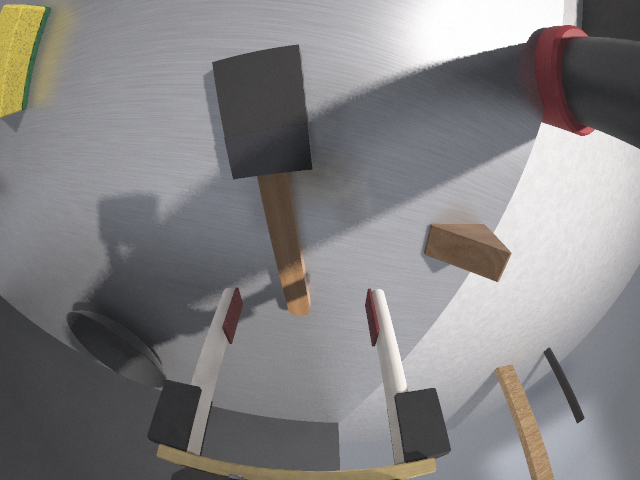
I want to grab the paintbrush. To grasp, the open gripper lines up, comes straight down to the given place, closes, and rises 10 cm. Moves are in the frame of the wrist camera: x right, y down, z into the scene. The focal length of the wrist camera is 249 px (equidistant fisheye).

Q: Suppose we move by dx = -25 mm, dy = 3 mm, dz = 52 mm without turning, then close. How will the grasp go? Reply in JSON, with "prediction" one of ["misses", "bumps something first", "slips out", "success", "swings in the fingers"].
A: {"prediction": "success"}
